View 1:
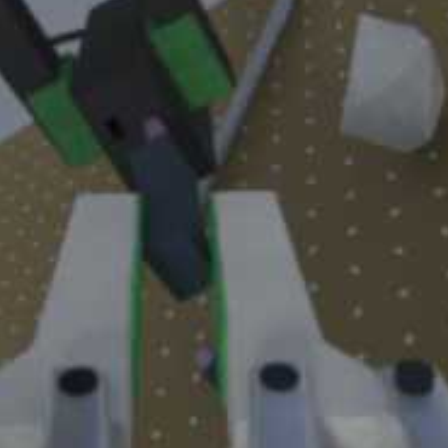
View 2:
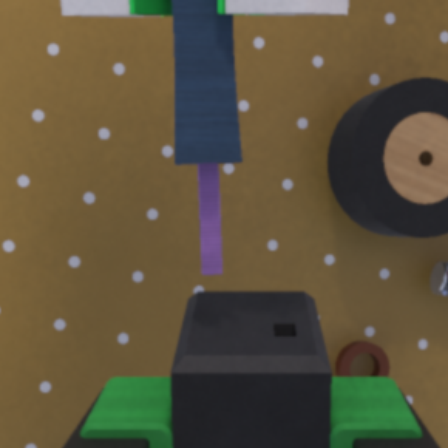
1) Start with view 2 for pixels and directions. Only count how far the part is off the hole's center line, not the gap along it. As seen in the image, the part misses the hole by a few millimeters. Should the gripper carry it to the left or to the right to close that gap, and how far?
To the right, 9 mm
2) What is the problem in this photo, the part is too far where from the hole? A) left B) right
A
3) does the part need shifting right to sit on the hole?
yes
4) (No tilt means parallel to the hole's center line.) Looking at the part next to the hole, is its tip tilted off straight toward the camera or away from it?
Its tip is tilted off toward the camera.
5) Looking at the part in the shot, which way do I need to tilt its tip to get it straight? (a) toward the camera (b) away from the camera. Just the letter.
b
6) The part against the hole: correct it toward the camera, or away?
toward the camera
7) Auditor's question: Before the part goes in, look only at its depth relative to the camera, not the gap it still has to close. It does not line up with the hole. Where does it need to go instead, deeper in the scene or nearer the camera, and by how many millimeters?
Nearer the camera, 1 mm
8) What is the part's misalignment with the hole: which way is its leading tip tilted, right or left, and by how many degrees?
Right, 2 degrees
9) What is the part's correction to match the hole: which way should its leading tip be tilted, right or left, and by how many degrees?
Left, 2 degrees
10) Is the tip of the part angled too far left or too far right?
Too far right
